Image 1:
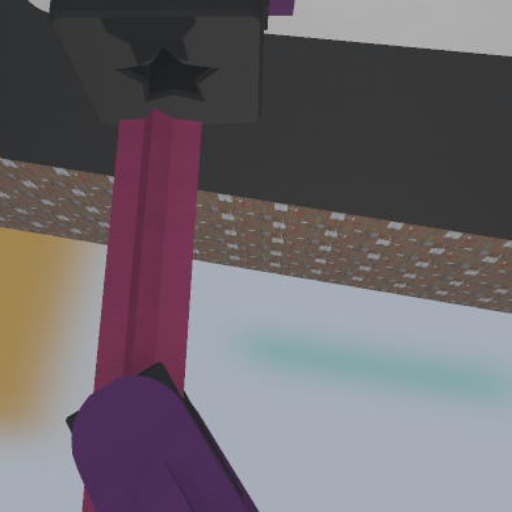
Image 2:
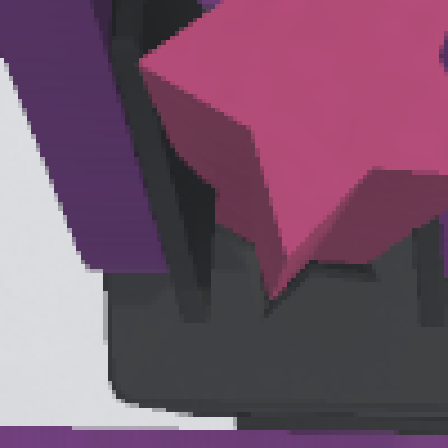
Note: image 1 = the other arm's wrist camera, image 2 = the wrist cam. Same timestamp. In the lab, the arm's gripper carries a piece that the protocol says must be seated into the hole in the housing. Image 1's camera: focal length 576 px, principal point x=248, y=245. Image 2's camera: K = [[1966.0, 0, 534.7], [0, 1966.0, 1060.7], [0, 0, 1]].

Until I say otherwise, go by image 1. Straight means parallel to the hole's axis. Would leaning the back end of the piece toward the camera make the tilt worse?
No
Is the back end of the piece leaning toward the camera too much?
No
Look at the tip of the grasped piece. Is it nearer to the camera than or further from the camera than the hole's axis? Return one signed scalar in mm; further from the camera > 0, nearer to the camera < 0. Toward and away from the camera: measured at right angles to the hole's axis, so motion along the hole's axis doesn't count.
0
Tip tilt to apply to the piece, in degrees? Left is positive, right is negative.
+2°
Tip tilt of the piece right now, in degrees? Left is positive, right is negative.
-2°
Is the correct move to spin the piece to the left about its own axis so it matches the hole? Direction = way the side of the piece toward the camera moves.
No
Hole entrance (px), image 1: x=169, y=78
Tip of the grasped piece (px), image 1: x=163, y=126
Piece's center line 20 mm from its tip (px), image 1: x=148, y=316
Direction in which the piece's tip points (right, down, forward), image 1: [0.05, -0.98, 0.19]
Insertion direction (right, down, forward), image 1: [-0.01, -0.96, 0.29]
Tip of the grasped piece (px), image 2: x=290, y=211
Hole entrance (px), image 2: x=292, y=213
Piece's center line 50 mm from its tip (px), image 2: x=320, y=101
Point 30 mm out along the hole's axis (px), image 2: x=228, y=120
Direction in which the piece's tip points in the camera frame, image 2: [-0.13, -0.34, 0.93]
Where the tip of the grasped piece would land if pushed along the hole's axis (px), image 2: x=299, y=223
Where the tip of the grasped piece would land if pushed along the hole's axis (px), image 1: x=165, y=80
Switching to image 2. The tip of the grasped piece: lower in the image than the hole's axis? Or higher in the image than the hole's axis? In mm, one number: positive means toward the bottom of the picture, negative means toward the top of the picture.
1
